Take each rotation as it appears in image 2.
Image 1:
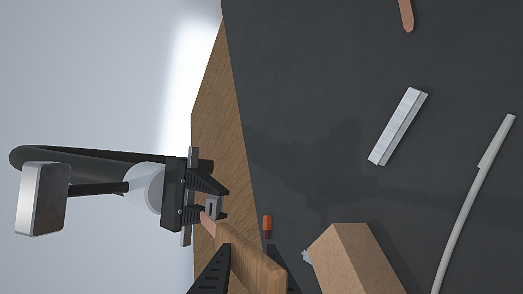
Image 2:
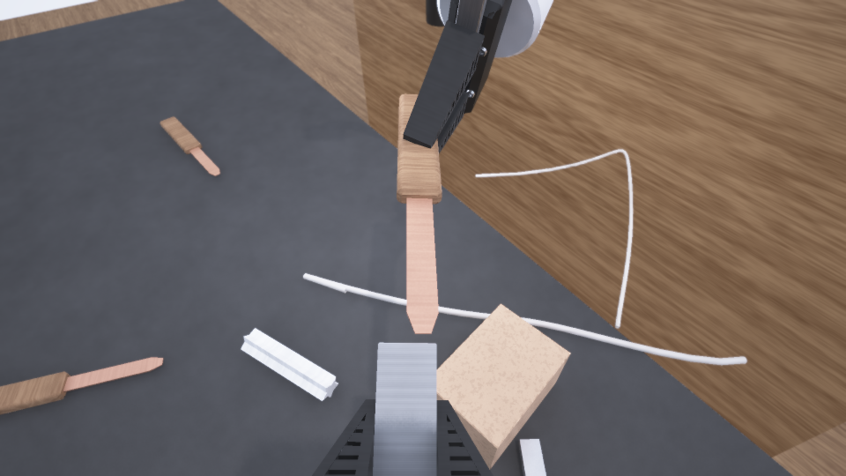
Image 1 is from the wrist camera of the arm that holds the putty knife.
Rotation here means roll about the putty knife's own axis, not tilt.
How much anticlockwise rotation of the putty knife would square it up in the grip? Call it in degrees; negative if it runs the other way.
0
